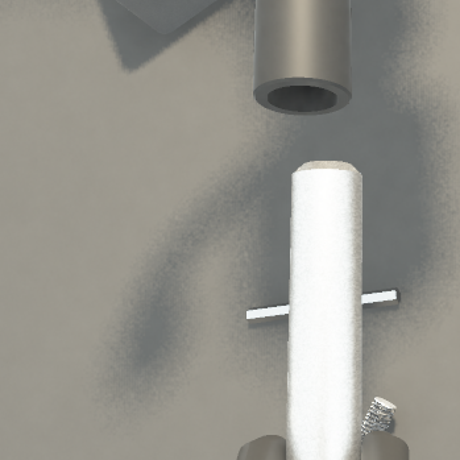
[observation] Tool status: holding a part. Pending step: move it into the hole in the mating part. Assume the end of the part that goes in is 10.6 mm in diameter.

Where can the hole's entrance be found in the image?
[302, 99]

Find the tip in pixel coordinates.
[327, 165]

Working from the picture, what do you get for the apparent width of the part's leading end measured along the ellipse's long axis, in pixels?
49

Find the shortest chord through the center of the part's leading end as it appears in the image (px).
10

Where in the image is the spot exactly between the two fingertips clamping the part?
[325, 445]

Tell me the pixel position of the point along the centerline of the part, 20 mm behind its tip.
[325, 299]

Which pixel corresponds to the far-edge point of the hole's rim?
[303, 111]

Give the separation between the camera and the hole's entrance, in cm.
10.9 cm

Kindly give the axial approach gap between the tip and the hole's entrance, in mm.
11

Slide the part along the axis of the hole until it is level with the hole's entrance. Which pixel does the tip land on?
[327, 100]

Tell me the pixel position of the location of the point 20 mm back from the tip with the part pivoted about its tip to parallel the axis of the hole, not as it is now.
[327, 298]

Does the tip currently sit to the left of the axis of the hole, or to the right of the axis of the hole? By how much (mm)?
4 mm right

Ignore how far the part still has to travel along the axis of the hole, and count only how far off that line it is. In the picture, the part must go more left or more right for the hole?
More left

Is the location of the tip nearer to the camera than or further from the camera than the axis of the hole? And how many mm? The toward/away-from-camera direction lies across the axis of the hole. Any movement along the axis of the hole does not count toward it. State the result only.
0 mm

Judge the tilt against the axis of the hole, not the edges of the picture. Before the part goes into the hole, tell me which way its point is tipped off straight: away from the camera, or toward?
Toward
